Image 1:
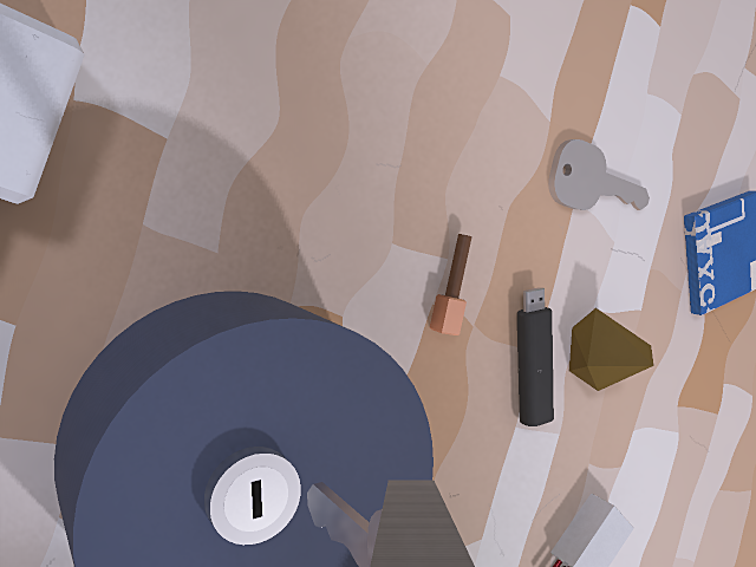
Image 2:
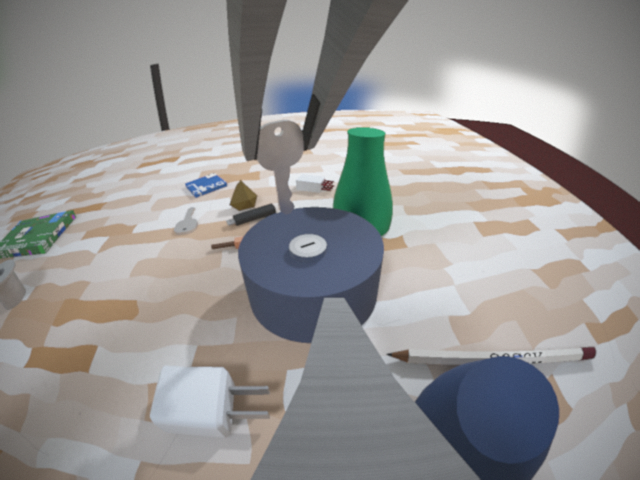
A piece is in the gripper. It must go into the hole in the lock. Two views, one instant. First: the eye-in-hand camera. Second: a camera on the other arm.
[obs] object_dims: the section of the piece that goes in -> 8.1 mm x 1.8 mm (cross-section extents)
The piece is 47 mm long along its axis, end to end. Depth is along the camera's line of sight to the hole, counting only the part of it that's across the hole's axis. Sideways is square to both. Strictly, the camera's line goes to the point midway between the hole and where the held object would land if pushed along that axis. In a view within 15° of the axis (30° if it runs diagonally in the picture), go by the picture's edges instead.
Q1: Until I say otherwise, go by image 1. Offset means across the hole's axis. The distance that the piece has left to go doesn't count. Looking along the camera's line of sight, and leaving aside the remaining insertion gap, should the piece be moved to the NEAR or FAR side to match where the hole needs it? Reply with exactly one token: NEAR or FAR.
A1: FAR

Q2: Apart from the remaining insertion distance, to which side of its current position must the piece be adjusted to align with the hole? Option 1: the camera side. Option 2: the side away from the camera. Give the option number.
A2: 2

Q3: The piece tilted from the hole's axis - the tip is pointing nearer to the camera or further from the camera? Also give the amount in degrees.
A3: further, 2°

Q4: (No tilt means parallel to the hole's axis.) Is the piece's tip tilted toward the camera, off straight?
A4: No.

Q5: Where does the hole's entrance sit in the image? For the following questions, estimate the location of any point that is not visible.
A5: (256, 499)

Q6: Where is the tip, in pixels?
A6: (311, 497)

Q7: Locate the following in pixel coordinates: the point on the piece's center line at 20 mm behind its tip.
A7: (362, 545)

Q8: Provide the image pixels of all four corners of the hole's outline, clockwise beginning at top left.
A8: (251, 481), (260, 479), (262, 516), (252, 519)

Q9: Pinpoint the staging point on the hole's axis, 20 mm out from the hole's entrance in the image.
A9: (294, 543)

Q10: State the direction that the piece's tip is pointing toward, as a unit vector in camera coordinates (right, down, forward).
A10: [-0.48, -0.11, 0.87]

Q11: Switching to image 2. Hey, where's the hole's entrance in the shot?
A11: (307, 245)

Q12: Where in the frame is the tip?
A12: (287, 213)

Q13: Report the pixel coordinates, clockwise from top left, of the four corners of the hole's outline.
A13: (299, 246), (313, 241), (315, 243), (301, 248)

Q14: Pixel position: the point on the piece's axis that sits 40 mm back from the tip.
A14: (278, 135)

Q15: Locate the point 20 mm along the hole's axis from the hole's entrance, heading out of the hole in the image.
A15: (305, 212)

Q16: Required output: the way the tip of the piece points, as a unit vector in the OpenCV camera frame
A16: [0.05, 0.79, 0.61]

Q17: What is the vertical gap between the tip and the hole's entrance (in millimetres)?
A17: 20 mm

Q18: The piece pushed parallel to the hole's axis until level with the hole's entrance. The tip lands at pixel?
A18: (290, 246)

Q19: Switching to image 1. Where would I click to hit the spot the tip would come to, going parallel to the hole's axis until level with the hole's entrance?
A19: (271, 458)

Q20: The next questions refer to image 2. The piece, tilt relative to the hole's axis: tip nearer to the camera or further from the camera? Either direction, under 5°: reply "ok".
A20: ok

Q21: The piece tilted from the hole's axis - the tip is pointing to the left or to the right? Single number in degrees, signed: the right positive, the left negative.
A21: +2

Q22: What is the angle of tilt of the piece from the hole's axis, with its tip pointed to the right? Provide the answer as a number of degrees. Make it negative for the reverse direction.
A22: +2
